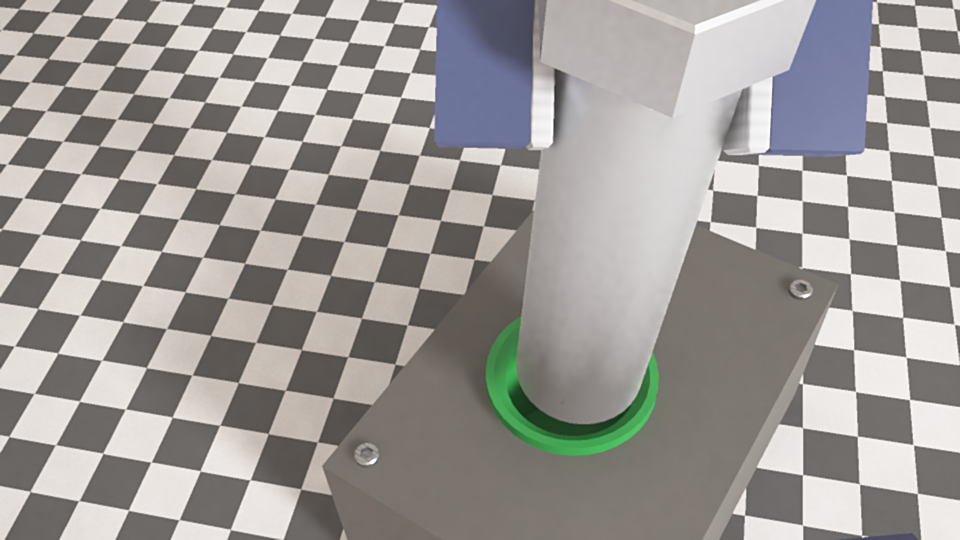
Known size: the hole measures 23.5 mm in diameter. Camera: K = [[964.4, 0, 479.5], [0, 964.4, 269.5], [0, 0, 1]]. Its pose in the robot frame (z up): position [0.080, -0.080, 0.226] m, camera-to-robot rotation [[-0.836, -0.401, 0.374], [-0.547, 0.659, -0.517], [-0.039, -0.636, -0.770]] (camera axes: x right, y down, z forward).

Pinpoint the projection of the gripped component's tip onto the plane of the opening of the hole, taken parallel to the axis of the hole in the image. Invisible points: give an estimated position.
(576, 397)
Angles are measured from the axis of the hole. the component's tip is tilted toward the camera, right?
no
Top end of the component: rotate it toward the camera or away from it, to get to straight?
Away
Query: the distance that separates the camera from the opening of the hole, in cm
17.2 cm
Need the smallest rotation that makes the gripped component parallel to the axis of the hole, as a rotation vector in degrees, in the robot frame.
[1, 6, 0]
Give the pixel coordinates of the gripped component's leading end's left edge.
(516, 359)
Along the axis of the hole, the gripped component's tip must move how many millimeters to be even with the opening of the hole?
9.4 mm
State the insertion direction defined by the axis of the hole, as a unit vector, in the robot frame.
[0.00, 0.00, -1.00]
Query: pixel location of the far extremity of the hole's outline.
(575, 318)
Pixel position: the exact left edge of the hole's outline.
(505, 366)
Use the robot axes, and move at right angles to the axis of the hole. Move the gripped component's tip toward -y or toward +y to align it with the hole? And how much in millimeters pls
4.0 mm -y
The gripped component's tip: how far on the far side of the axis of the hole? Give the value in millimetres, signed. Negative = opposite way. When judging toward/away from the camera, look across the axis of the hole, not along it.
-5.1
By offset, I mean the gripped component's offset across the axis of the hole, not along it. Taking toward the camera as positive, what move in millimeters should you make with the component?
-5.1 mm
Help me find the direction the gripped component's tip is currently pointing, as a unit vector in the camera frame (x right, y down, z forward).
[-0.03, 0.58, 0.81]
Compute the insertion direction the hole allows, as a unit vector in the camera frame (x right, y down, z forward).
[0.04, 0.64, 0.77]
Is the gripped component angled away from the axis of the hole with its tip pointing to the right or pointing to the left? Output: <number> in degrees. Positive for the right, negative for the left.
-4
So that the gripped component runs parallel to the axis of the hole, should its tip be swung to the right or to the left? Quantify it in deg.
4° right
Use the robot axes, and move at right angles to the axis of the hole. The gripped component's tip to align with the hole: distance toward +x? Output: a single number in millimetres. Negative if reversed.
3.3
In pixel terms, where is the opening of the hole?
(571, 371)
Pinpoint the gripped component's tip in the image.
(578, 366)
